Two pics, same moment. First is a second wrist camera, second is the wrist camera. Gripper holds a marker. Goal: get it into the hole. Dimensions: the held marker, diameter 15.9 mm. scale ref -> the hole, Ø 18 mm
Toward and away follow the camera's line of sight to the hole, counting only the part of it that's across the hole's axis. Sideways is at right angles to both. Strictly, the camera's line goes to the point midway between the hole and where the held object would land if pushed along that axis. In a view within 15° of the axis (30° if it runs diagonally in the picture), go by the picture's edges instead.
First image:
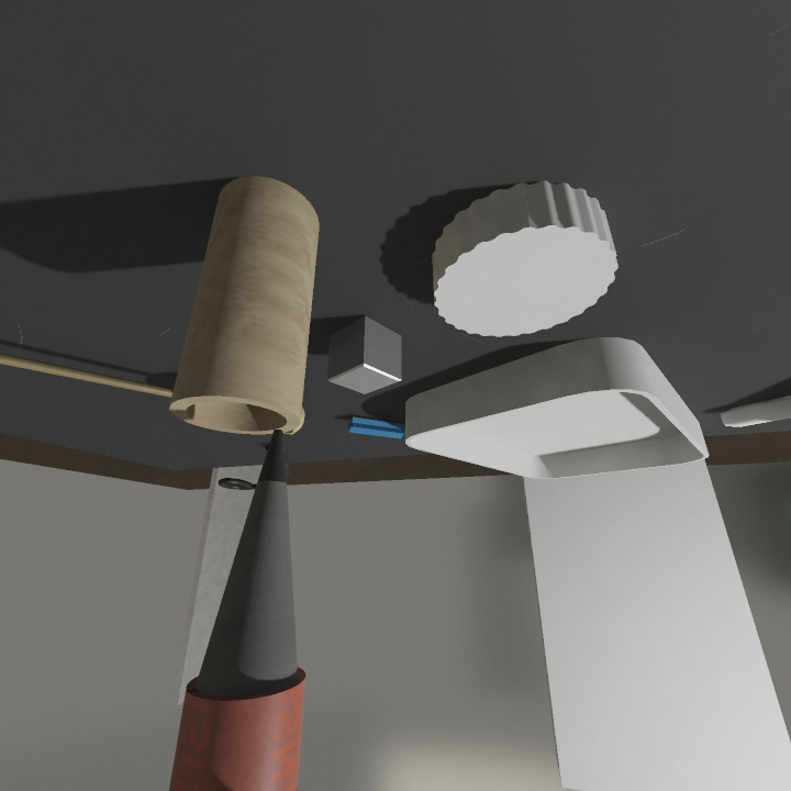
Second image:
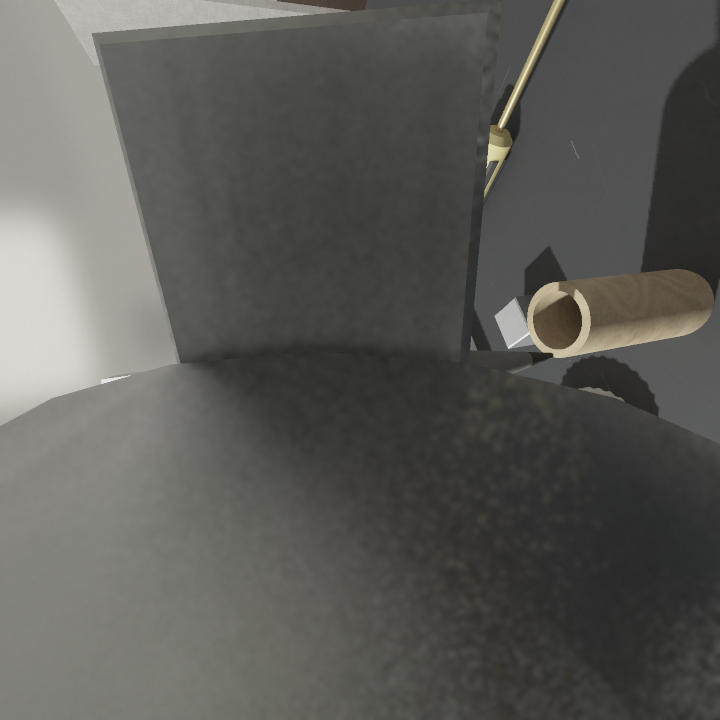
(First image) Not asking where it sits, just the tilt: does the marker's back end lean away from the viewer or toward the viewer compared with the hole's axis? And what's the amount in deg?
away, 0.3°
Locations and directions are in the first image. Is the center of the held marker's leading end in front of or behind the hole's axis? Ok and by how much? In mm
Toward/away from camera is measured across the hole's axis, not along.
in front, 7 mm
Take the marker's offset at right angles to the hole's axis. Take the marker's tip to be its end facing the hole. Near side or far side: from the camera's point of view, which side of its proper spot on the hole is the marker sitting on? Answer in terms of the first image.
Near side
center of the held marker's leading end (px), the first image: (278, 430)
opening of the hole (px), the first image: (238, 418)
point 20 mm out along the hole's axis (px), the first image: (220, 528)
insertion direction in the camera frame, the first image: [0.00, -0.93, 0.37]
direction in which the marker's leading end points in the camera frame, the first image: [0.00, -0.93, 0.36]
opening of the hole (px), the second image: (555, 320)
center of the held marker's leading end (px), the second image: (551, 355)
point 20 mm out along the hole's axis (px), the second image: (500, 328)
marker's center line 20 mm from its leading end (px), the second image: (495, 365)
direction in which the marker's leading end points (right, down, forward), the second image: [0.95, -0.14, 0.27]
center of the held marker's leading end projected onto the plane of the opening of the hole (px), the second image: (561, 353)
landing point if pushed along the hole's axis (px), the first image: (280, 410)
